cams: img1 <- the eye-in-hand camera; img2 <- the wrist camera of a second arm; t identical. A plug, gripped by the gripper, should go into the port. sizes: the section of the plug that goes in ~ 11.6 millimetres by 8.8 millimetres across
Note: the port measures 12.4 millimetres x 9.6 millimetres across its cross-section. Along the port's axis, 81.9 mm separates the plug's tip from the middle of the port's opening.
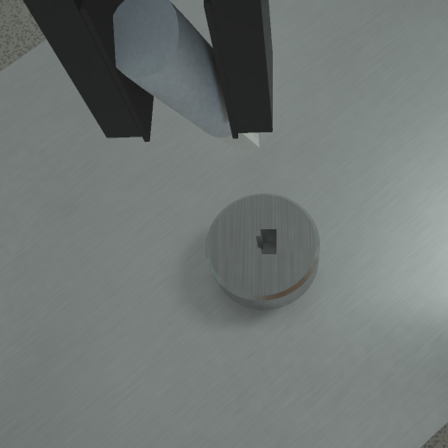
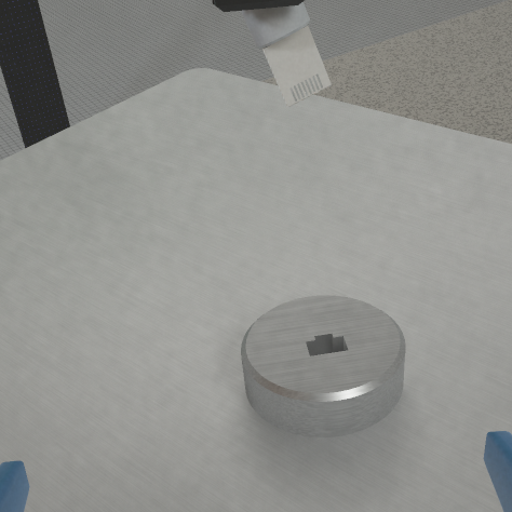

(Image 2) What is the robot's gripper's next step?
Swing the plug's back end 21° to the right and 12° nearer to the camera, pivoting on its tip. Move the plug 2.7 mm to the right and 0.6 mm further from the camera. Then guide it straight in.
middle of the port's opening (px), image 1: x=268, y=241
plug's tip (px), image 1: x=247, y=128
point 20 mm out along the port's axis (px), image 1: x=264, y=221
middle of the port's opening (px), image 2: x=326, y=346
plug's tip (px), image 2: x=308, y=94
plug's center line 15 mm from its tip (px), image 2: x=283, y=35
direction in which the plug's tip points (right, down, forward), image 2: [0.43, 0.79, 0.44]
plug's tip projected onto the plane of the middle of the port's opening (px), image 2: x=318, y=347
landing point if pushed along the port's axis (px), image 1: x=268, y=247

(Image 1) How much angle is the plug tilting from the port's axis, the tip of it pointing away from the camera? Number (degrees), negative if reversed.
16

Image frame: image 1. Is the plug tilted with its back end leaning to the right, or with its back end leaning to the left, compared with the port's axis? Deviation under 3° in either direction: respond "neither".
left
